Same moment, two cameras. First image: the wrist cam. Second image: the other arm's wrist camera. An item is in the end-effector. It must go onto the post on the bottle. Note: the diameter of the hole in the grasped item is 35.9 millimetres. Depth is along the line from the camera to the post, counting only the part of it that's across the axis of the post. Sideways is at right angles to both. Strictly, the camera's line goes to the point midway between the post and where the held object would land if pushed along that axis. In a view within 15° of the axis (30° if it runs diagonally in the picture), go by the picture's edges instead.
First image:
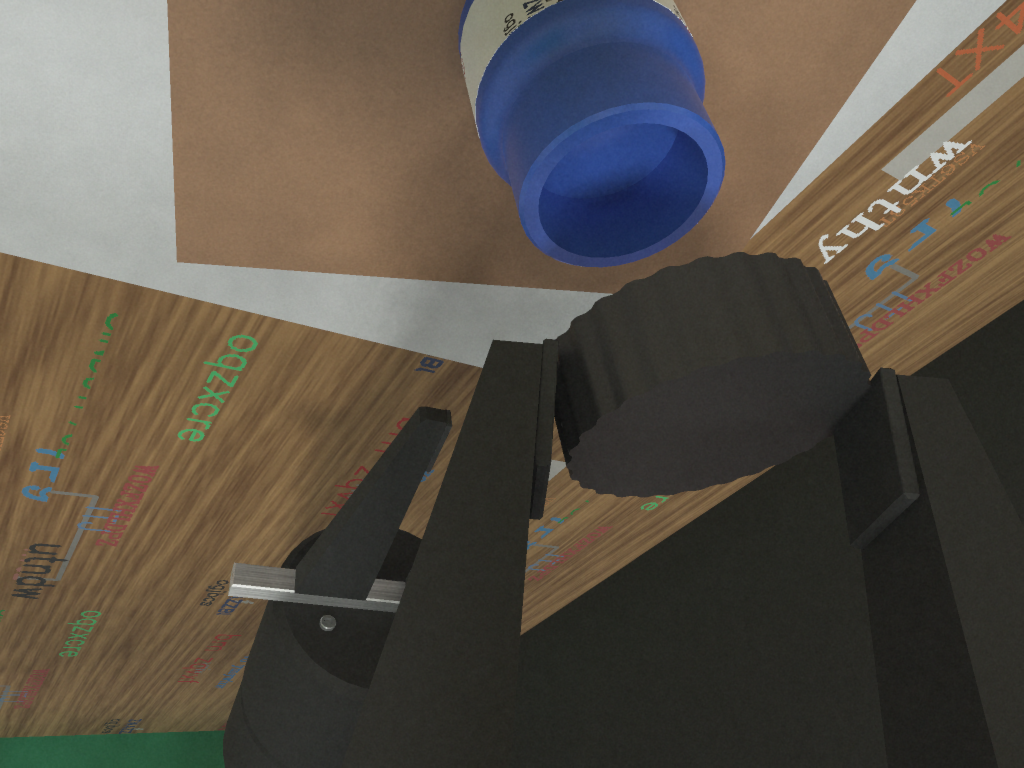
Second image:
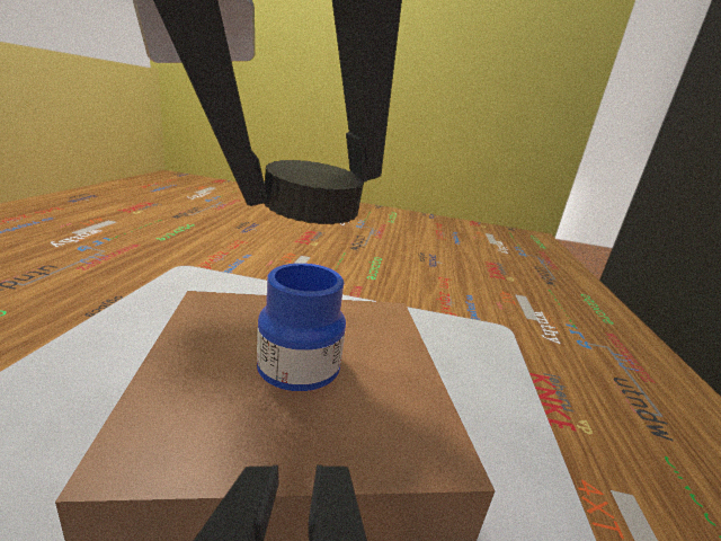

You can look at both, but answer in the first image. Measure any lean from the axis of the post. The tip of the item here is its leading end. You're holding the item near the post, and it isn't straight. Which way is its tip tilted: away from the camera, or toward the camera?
toward
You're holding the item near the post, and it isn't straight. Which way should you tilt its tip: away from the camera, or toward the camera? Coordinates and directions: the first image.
away
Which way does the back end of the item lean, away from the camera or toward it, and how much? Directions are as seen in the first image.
Away from the camera, 5 degrees.
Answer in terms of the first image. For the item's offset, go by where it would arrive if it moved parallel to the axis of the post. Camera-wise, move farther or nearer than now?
Farther
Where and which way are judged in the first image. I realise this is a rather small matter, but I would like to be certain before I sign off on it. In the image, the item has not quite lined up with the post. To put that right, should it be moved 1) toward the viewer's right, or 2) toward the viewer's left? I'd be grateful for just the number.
2
